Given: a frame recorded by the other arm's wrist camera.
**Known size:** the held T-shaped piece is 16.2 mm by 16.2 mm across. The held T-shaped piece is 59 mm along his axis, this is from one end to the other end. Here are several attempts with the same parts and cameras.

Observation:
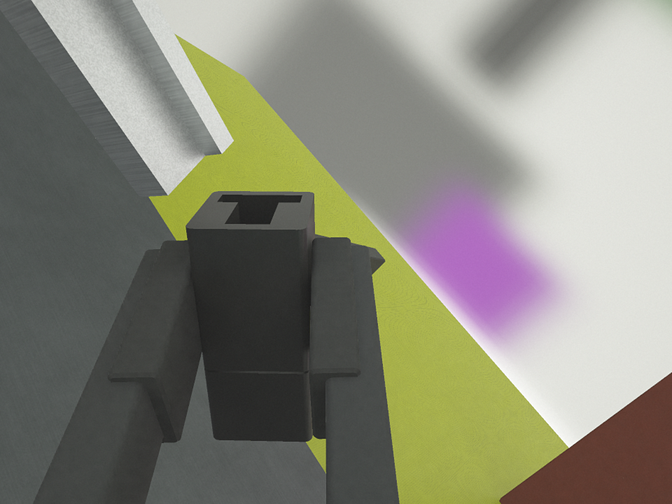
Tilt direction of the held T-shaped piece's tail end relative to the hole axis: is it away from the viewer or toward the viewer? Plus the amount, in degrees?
Toward, 10°
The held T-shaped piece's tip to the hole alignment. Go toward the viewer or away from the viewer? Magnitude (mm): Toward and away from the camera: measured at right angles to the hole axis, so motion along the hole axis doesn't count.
Toward, 4 mm
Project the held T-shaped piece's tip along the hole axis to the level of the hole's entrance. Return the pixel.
x=184, y=207

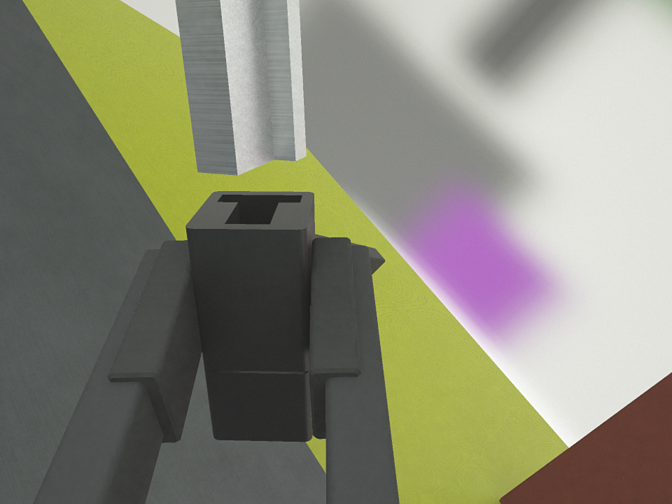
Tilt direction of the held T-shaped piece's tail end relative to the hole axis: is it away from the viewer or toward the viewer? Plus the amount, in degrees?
Away, 2°
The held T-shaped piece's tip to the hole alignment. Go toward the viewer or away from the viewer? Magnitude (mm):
Away, 6 mm
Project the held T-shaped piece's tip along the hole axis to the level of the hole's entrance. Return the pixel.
x=248, y=219

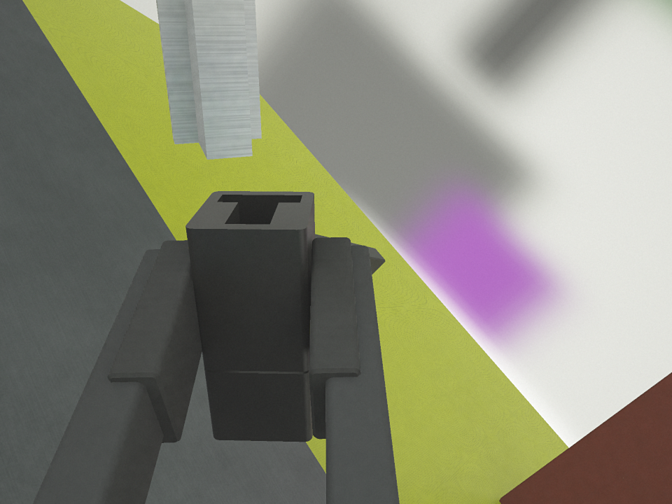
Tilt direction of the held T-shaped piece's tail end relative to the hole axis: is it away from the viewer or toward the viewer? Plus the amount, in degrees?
Toward, 2°
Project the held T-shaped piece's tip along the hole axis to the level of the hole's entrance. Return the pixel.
x=228, y=208

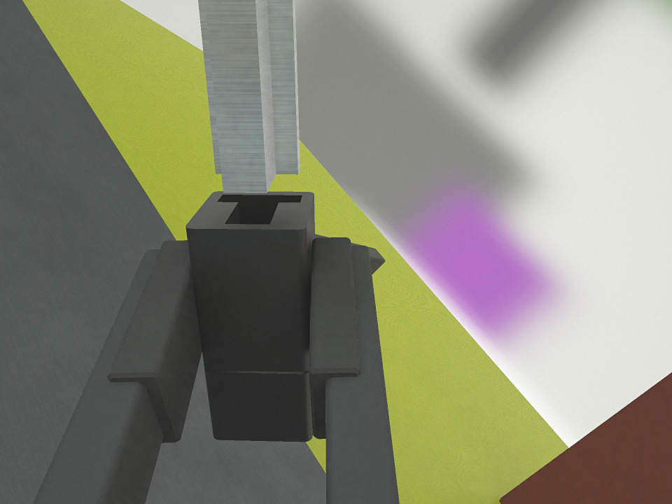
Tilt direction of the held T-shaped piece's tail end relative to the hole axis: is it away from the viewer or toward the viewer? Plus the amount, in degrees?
0°
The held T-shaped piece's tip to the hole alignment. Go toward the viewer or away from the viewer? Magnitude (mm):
0 mm
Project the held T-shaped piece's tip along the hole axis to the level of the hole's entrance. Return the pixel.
x=255, y=208

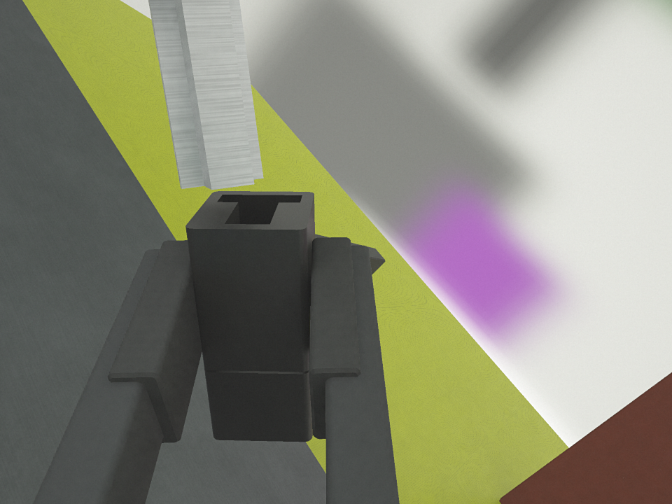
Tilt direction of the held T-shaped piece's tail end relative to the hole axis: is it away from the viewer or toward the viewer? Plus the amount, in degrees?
Away, 12°
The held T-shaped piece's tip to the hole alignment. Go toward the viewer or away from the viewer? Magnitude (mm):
Toward, 3 mm
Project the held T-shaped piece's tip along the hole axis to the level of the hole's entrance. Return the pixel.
x=228, y=205

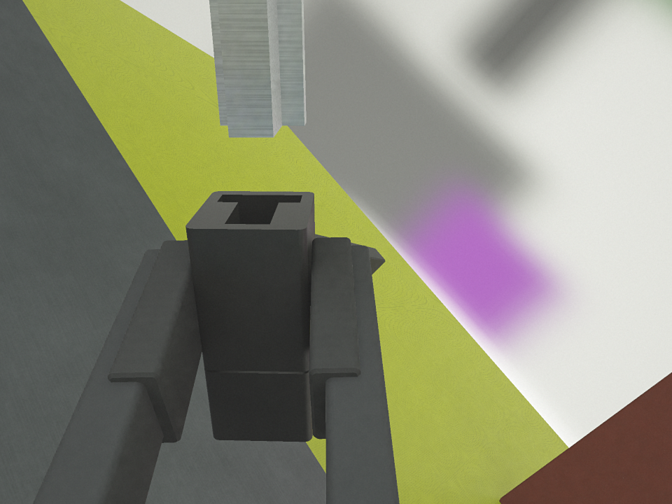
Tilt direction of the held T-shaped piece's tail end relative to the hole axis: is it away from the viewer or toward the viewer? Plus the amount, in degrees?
Away, 1°
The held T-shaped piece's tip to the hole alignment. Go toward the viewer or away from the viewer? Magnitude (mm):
Toward, 2 mm
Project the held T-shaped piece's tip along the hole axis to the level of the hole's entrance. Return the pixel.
x=263, y=205
